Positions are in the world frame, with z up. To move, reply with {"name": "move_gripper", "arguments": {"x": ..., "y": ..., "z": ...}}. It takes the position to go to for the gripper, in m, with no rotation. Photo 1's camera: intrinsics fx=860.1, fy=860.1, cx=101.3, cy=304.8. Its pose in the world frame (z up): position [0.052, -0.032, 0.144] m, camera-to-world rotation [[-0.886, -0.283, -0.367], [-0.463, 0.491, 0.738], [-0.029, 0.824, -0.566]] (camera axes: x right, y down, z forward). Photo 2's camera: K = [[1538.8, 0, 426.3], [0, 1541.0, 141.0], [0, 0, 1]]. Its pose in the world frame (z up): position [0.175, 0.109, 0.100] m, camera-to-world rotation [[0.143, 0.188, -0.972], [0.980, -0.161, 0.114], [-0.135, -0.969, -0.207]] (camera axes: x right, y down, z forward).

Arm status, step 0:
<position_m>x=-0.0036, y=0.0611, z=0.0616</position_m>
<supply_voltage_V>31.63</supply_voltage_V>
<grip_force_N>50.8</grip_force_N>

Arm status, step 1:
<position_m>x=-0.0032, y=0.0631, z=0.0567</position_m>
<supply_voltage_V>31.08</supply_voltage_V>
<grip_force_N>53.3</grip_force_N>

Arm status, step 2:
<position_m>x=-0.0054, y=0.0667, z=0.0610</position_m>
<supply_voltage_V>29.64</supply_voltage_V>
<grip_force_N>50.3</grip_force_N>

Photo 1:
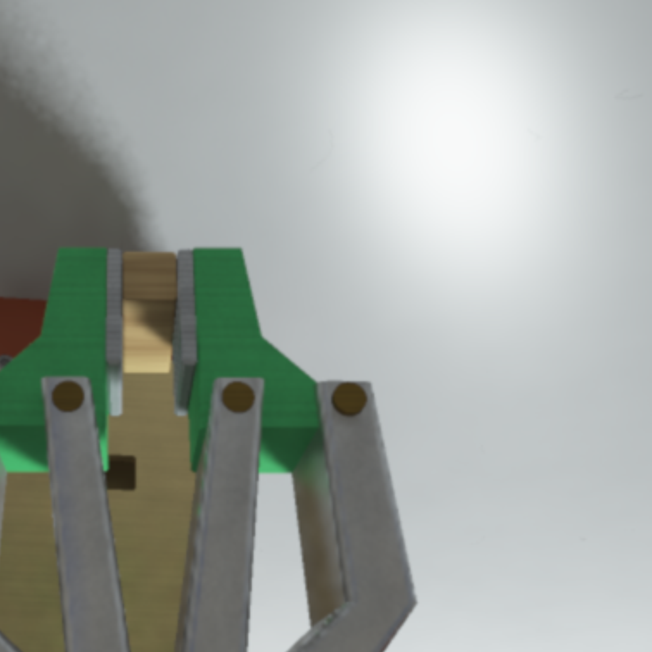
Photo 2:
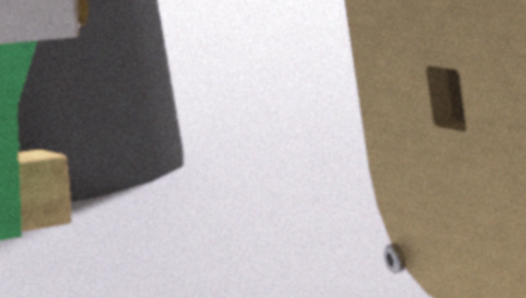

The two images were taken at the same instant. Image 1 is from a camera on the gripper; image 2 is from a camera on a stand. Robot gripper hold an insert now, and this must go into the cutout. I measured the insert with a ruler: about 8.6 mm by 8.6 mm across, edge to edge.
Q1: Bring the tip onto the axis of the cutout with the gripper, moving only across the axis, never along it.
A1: {"name": "move_gripper", "arguments": {"x": -0.0054, "y": 0.0667, "z": 0.0599}}

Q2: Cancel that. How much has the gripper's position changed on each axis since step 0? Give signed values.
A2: x=-0.0018, y=0.0056, z=-0.0006
